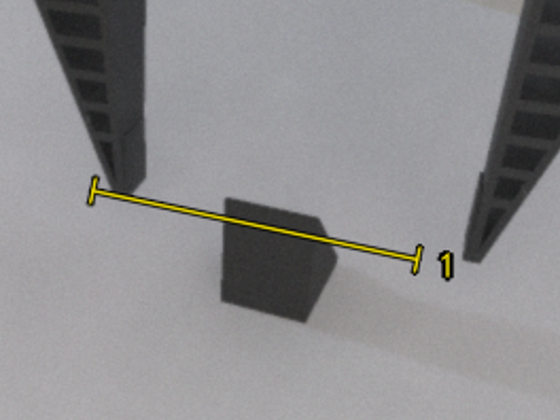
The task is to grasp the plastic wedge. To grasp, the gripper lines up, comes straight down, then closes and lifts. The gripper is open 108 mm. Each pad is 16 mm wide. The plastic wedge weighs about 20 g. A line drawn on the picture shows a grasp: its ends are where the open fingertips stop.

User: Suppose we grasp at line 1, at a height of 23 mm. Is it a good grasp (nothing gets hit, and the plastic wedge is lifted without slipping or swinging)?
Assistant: Yes
